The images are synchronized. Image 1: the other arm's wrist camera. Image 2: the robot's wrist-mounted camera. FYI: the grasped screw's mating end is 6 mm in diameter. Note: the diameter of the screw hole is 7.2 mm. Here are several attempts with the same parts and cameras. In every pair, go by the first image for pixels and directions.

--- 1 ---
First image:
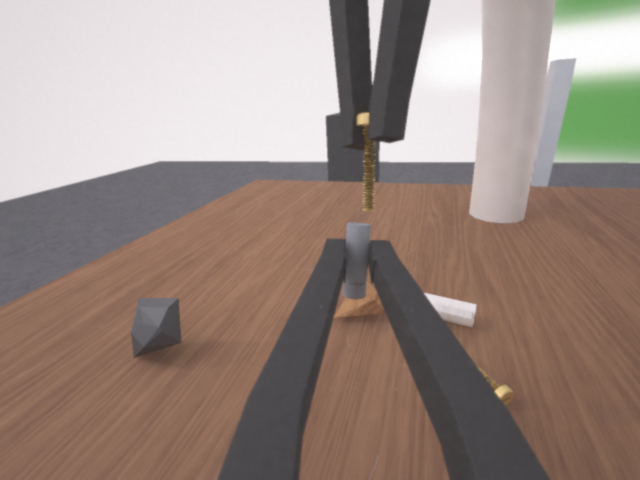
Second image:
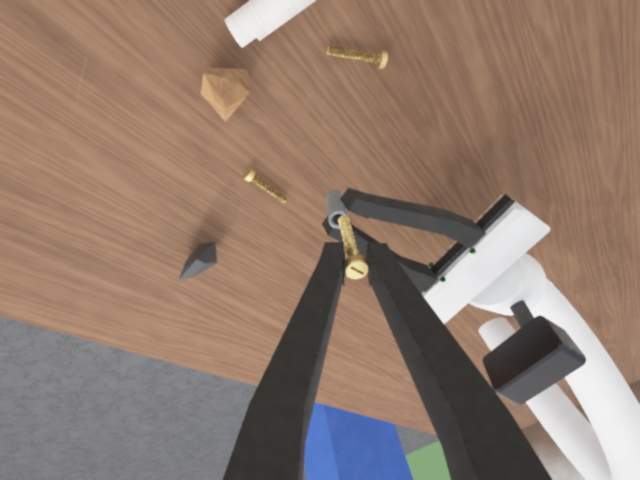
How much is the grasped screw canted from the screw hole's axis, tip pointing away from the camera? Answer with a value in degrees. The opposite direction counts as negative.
7
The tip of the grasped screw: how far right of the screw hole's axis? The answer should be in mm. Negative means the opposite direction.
4.1
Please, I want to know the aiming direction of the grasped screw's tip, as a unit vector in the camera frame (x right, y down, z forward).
[0.02, 0.97, 0.25]

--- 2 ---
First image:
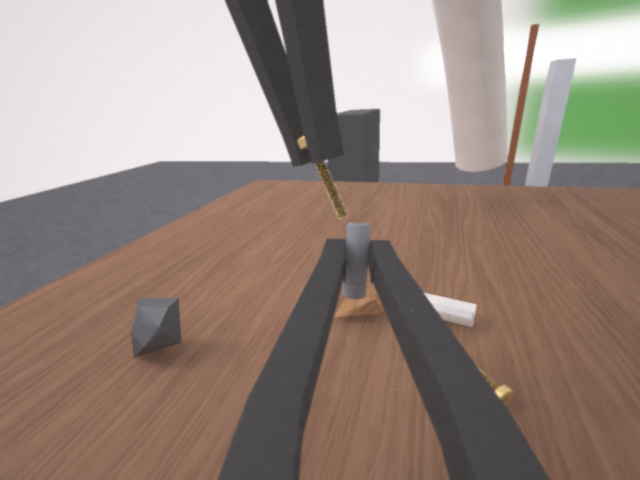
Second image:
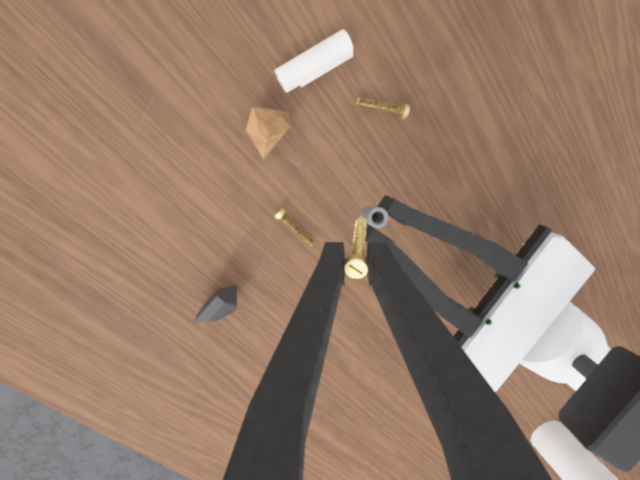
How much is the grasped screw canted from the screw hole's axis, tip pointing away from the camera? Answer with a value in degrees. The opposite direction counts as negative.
9
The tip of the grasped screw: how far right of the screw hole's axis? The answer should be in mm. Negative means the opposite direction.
-7.6
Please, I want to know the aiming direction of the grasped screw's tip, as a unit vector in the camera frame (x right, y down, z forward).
[0.41, 0.89, 0.21]

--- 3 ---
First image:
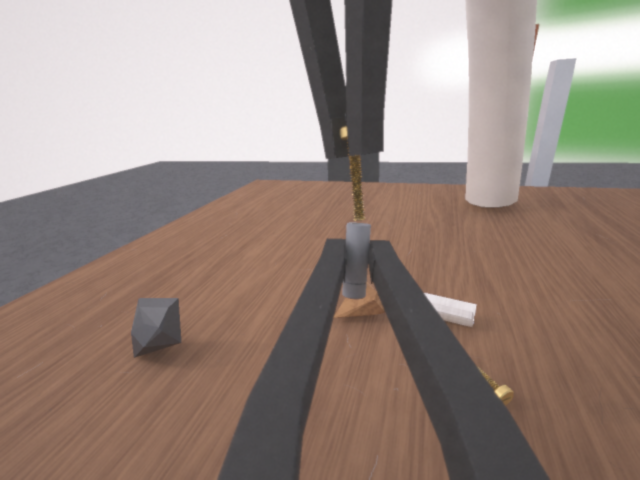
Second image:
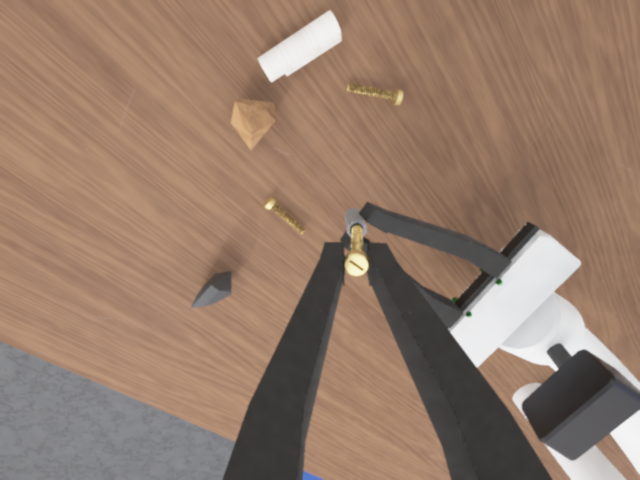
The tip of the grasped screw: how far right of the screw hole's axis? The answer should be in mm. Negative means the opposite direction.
0.2
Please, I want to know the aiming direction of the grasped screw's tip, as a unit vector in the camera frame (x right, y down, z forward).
[0.09, 0.99, 0.13]
